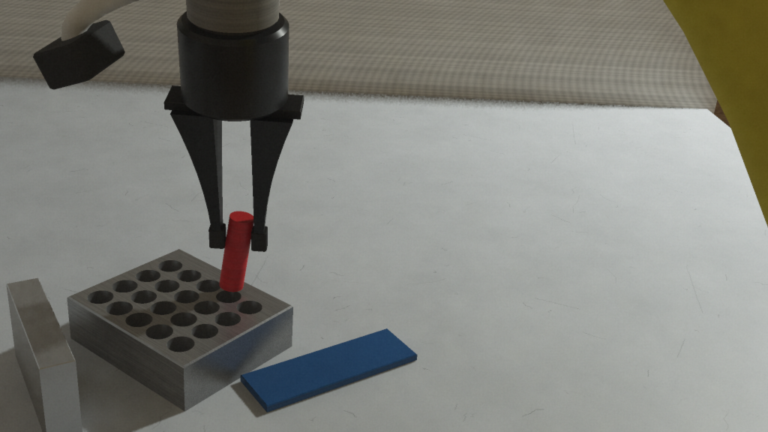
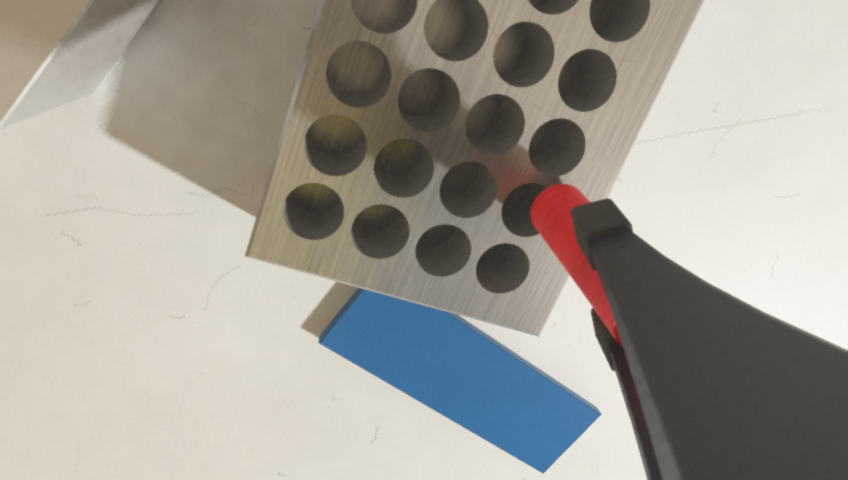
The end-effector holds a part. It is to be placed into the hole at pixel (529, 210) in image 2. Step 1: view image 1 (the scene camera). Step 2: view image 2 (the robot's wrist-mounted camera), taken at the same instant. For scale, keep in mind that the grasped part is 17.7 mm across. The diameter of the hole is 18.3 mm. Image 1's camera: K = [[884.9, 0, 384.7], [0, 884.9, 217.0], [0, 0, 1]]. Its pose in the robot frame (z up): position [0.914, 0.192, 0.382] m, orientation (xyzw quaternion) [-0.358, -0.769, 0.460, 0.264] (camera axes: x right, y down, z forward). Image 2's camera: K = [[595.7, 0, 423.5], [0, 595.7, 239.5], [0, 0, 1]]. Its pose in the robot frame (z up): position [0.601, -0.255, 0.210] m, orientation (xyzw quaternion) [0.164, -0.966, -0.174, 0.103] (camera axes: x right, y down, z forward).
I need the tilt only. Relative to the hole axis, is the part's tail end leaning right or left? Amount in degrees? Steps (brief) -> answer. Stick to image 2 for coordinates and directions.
Leading end at (557, 209)
10 mm back along its center line: (570, 224)
If it were straight, that would be at (569, 220)
The difference has a component of 1.1 px right
At about 3.22 px/mm, that's 1.1 / 3.22 = 0.3 mm
Its tail end leans asin(0.3 / 10) = 2° that way, so its leading end points left
So: right, 2 deg
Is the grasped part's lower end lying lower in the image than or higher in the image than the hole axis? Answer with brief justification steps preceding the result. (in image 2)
Leading end at (557, 209), hole at (529, 210)
Gap along the axis ≈ 4.9 mm
Pushed straight in, it lands at (552, 204)
Its miss has a component of 4.6 px toward the top of the picture
Scale that way ≈ 2.97 px/mm
Offset = 4.6 / 2.97 = 1.5 mm
So: higher
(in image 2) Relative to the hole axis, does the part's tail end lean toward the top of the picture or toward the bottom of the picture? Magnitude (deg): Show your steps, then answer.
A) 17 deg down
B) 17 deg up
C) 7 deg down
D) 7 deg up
Leading end at (557, 209)
10 mm back along its center line: (570, 224)
If it were straight, that would be at (569, 220)
The difference has a component of 4.1 px toward the bottom of the picture
At about 3.16 px/mm, that's 4.1 / 3.16 = 1.3 mm
Its tail end leans asin(1.3 / 10) = 7° that way, so its leading end points toward the top of the picture
So: C
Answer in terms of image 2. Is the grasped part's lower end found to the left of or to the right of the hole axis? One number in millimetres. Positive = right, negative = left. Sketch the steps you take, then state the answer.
Leading end at (557, 209), hole at (529, 210)
Gap along the axis ≈ 4.9 mm
Pushed straight in, it lands at (552, 204)
Its miss has a component of 22.9 px right
Scale that way ≈ 3.01 px/mm
Offset = 22.9 / 3.01 = 7.6 mm
So: 7.6
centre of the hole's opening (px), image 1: (228, 296)
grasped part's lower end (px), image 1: (231, 285)
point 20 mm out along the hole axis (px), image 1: (228, 272)
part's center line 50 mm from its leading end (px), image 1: (240, 226)
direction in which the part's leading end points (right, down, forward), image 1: [-0.21, 0.88, 0.43]
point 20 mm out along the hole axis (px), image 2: (550, 232)
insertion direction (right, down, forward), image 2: [-0.14, -0.37, 0.92]
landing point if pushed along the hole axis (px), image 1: (231, 291)
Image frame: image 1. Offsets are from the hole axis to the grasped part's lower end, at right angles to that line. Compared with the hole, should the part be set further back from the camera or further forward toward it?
Further forward
